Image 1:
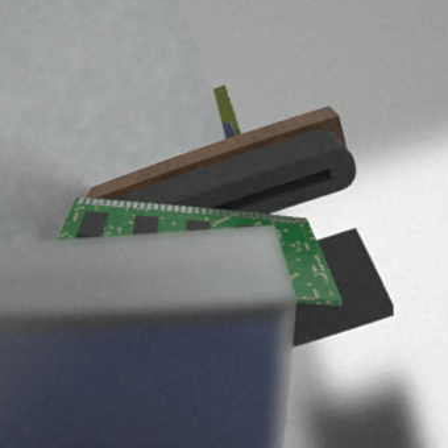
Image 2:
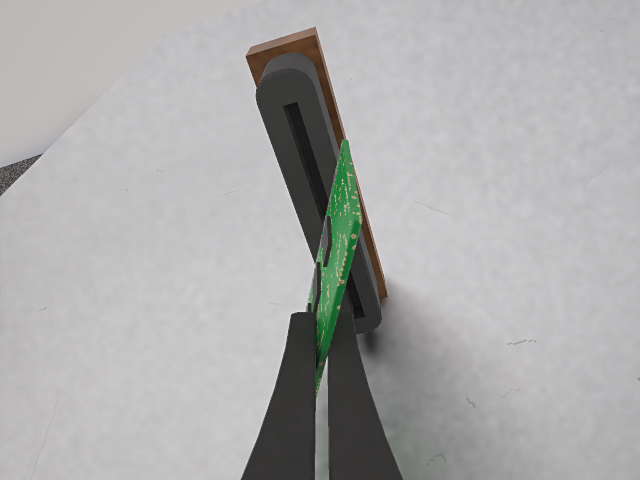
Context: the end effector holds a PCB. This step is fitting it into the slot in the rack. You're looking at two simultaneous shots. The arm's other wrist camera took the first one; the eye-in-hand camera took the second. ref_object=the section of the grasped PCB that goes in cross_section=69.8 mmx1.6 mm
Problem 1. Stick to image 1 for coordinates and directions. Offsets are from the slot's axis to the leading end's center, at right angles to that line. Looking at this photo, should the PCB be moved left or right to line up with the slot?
It should be moved right.

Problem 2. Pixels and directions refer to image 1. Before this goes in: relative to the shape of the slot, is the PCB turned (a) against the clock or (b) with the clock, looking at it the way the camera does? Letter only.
b

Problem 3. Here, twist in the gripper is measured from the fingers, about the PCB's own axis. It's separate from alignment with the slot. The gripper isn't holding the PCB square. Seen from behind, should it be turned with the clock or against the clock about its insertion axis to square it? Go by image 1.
It should be turned against the clock.

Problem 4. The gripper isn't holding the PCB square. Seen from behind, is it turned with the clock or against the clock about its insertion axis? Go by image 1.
It's turned with the clock.

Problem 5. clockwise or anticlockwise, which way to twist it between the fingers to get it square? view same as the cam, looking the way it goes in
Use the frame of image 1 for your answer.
anticlockwise

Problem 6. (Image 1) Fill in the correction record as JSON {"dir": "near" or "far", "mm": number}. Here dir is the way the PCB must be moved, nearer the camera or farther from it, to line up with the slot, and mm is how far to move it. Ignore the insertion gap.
{"dir": "far", "mm": 2.5}
